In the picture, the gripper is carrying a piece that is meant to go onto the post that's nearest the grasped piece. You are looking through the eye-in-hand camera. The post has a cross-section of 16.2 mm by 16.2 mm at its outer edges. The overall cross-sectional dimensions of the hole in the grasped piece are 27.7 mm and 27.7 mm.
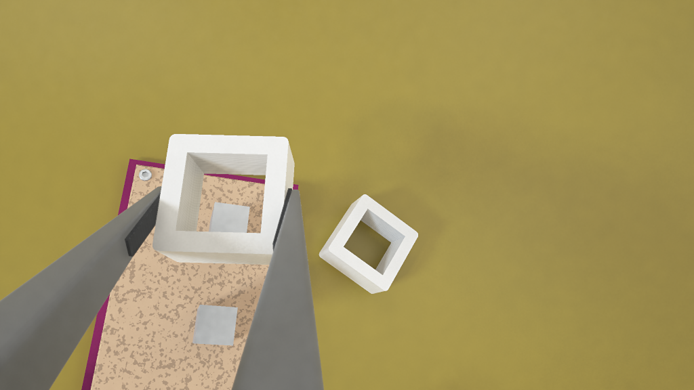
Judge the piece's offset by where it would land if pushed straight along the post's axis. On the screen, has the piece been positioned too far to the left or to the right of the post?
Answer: It has been positioned too far to the left.

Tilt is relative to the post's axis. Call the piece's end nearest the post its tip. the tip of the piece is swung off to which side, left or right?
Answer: right

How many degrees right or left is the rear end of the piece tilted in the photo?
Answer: 19° left.

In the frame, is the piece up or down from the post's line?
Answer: It's down from the line in the frame.
